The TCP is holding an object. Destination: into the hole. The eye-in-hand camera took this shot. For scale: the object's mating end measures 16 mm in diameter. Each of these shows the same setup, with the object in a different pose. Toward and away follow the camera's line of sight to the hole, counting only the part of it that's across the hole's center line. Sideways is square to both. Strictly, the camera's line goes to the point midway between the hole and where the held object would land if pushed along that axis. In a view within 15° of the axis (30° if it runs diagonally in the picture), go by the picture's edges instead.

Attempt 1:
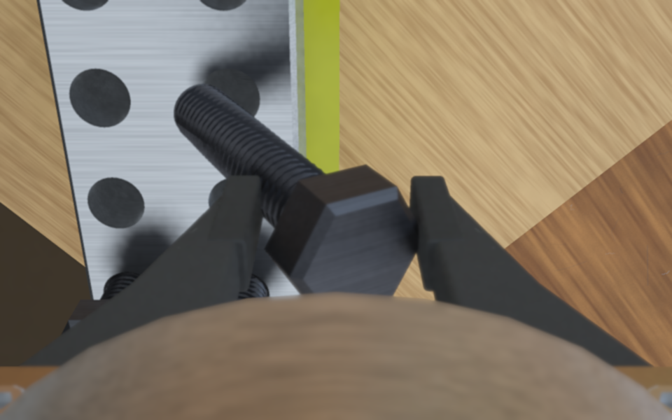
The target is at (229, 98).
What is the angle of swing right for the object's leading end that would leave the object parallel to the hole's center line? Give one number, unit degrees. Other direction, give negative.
+27.2

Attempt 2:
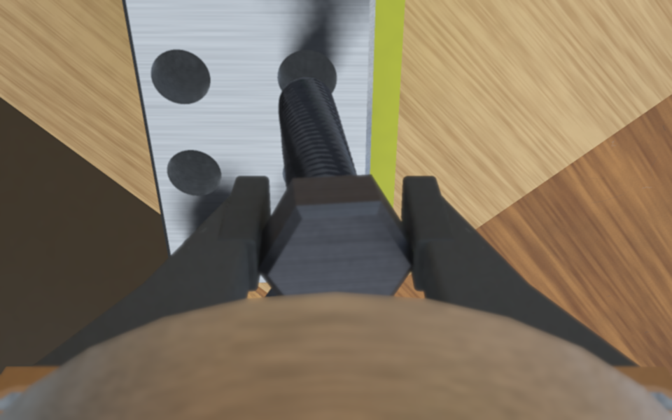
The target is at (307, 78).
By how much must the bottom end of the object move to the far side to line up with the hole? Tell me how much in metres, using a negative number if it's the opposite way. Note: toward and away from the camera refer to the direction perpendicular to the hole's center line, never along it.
-0.0016
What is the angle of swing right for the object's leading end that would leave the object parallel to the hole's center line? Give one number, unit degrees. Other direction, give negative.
+6.2

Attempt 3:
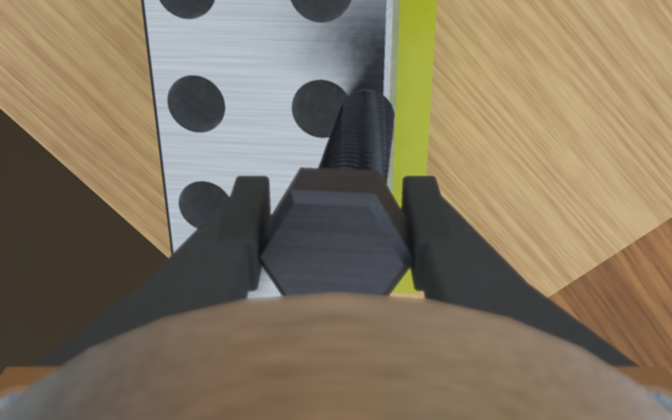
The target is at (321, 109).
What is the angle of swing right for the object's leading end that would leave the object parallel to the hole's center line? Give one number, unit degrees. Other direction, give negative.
+0.3

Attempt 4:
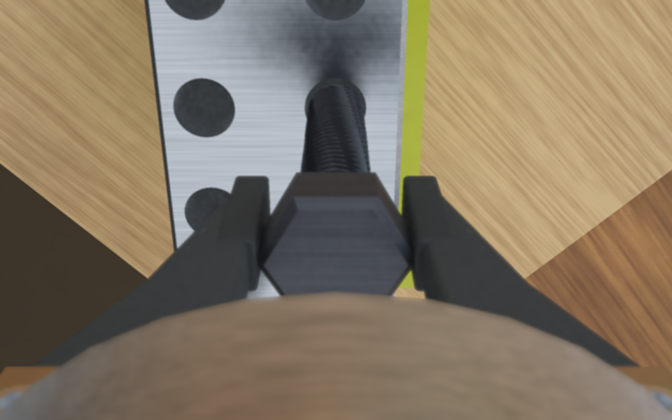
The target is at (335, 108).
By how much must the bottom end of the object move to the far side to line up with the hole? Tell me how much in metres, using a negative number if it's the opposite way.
-0.0001
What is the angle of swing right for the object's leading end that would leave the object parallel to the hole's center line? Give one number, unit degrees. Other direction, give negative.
0.0

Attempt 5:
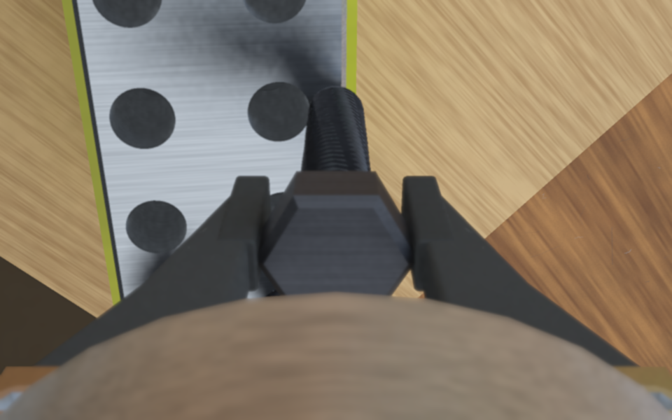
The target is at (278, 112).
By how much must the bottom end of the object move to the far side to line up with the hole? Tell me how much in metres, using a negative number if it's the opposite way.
-0.0055
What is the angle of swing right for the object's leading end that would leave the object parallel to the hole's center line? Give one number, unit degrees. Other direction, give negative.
-8.4

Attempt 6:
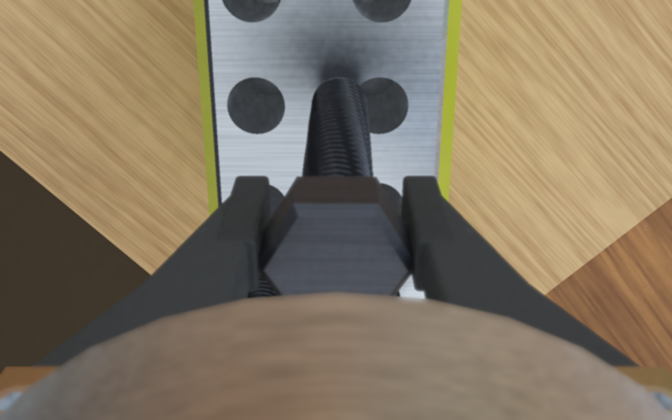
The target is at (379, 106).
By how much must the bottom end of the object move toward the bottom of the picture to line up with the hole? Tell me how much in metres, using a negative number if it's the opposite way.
+0.0045
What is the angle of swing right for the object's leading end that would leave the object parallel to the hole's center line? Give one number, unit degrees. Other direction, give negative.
-0.6

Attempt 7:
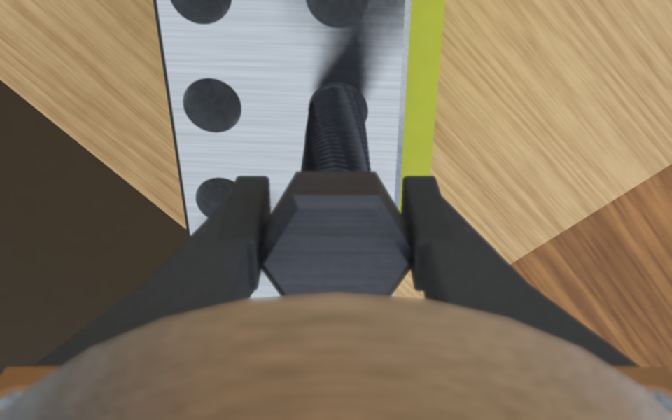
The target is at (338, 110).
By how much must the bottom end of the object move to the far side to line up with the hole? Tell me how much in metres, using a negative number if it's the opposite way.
+0.0023
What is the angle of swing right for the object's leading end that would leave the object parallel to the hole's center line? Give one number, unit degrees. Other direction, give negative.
+3.5

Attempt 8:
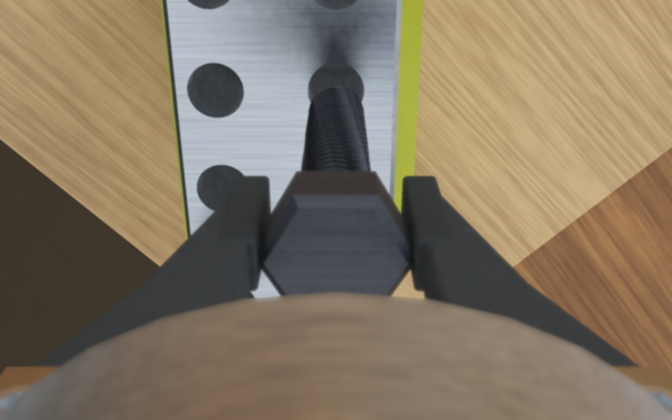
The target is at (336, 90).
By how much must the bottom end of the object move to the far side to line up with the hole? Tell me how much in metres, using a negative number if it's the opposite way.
0.0000
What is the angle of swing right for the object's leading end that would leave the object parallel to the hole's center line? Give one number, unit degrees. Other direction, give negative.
0.0
